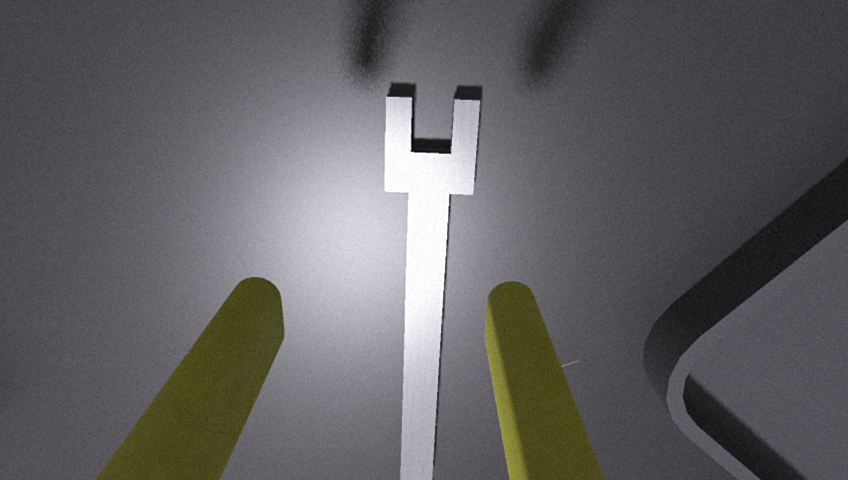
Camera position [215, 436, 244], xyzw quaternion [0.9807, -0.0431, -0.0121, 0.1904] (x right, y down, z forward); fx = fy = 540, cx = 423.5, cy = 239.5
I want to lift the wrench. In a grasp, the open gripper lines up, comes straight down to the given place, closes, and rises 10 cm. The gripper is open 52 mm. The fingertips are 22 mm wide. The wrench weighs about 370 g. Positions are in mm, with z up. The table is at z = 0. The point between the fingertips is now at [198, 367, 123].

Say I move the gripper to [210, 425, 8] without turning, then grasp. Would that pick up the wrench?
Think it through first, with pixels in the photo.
Open fingertips: [353, 50] and [479, 52]
Their height above the table: 8 mm
Way in: clear.
Between the pads: nothing. They close 7 mm to the side of it.
Answer: No
